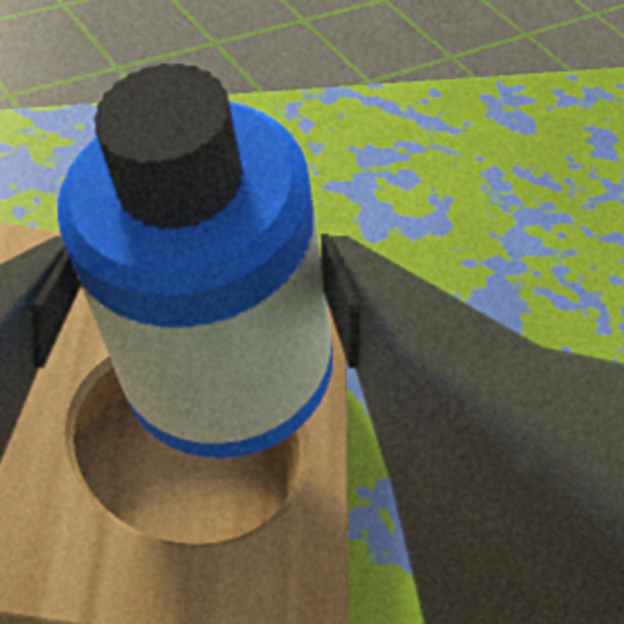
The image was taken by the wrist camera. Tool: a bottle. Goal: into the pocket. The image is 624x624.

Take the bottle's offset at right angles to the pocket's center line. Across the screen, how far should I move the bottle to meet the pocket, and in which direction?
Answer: 3.5 mm to the left

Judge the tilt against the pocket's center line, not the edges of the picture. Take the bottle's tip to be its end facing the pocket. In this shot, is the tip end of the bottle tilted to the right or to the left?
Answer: It's tilted to the right.

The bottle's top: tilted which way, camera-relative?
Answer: Toward the camera.

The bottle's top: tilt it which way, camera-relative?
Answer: Away from the camera.

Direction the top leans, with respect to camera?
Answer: Toward the camera.

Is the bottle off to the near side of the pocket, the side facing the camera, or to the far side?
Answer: far
